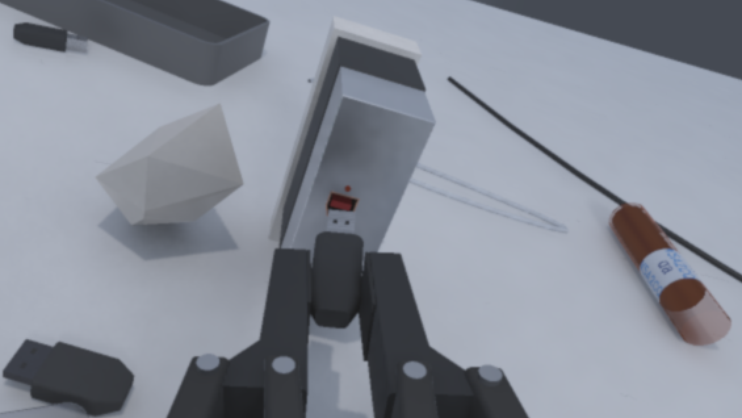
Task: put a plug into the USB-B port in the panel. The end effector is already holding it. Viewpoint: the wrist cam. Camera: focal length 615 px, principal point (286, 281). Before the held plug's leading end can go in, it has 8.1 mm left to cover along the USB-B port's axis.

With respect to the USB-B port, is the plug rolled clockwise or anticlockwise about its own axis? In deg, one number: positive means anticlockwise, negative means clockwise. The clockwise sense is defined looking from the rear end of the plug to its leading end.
13.7

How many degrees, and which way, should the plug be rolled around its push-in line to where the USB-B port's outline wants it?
13.7° clockwise.

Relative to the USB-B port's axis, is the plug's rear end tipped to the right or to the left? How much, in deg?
Left, 4.8°

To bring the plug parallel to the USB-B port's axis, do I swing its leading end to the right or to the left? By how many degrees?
Left, 4.8°

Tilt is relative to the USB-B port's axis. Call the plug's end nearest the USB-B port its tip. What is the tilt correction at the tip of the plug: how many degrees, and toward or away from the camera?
7.2° away from the camera

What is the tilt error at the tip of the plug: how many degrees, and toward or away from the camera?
7.2° toward the camera

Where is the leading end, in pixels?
(341, 220)

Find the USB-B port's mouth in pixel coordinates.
(340, 206)

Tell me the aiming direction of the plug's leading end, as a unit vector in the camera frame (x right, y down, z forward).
[0.12, -0.69, 0.71]

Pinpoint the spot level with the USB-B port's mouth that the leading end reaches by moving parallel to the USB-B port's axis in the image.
(340, 206)

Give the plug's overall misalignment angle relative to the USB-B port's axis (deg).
8.6°
